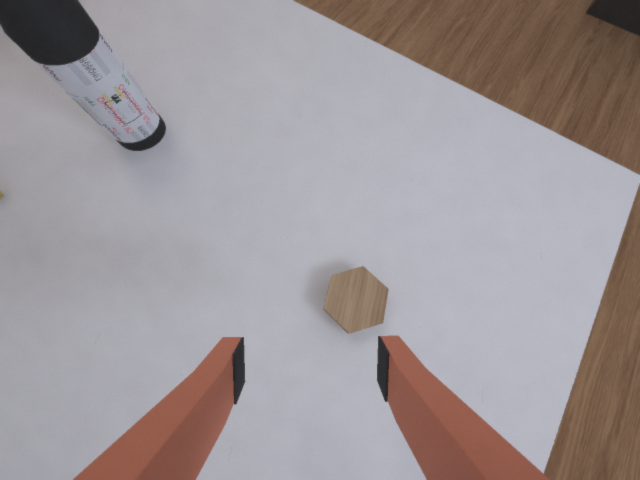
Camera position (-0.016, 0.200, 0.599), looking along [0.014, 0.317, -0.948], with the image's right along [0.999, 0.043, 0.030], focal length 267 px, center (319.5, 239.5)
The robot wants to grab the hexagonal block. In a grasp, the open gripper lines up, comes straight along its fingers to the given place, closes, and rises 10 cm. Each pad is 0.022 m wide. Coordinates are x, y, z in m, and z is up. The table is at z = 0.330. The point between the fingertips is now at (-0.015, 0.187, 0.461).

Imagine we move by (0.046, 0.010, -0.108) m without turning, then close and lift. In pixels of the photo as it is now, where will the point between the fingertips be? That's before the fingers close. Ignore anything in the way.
(365, 335)

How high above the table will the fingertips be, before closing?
0.023 m

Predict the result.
The fingers miss it, and close on air.

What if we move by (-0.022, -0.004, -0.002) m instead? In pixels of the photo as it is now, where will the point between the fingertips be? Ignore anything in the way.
(265, 364)

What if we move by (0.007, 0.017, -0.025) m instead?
(324, 323)
